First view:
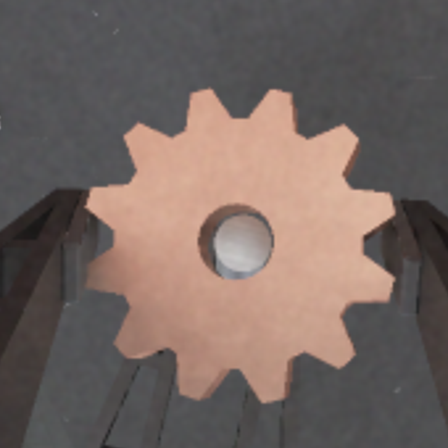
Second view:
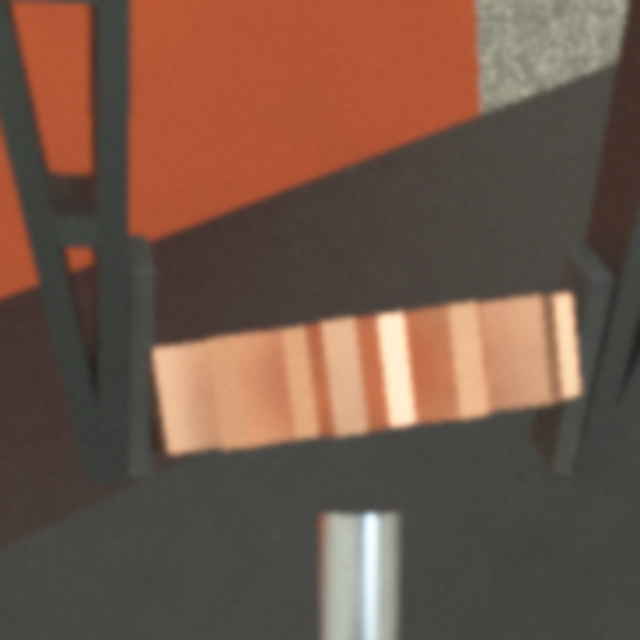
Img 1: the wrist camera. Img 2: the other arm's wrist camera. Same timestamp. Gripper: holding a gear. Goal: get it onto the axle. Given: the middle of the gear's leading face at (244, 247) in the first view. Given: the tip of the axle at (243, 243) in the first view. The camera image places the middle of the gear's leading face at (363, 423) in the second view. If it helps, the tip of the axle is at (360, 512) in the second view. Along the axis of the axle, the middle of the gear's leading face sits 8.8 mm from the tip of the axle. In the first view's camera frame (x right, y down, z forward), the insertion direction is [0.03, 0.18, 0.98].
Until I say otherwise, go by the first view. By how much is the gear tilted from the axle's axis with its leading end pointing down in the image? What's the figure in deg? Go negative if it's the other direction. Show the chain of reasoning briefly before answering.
Leading end at (244, 247)
10 mm back along its center line: (235, 241)
If it were straight, that would be at (245, 240)
The difference has a component of 0.2 px down in the image
At about 7.6 px/mm, that's 0.2 / 7.6 = 0.0 mm
Its tail end leans asin(0.0 / 10) = 0° that way
Answer: 0
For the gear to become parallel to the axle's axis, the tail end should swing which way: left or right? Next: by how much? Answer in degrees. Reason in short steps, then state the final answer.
Leading end at (244, 247)
10 mm back along its center line: (235, 241)
If it were straight, that would be at (245, 240)
The difference has a component of 10.3 px left
At about 7.61 px/mm, that's 10.3 / 7.61 = 1.4 mm
Its tail end leans asin(1.4 / 10) = 8° that way, so its leading end points right
Answer: Right, 8°
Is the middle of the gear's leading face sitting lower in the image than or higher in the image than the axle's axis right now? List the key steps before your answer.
Leading end at (244, 247), axle at (243, 243)
Gap along the axis ≈ 8.8 mm
Pushed straight on, it lands at (242, 252)
Its miss has a component of 9.4 px down in the image
Scale that way ≈ 6.78 px/mm
Offset = 9.4 / 6.78 = 1.4 mm
Answer: Lower
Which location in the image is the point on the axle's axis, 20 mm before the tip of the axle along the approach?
(246, 229)
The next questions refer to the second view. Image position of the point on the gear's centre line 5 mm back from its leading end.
(357, 371)
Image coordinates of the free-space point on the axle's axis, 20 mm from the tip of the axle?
(361, 306)
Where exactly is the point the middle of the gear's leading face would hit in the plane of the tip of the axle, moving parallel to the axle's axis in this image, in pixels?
(363, 513)
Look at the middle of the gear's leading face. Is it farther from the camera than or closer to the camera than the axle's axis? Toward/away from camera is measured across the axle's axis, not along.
Closer
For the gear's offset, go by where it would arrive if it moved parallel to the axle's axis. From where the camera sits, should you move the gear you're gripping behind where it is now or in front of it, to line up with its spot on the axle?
Behind
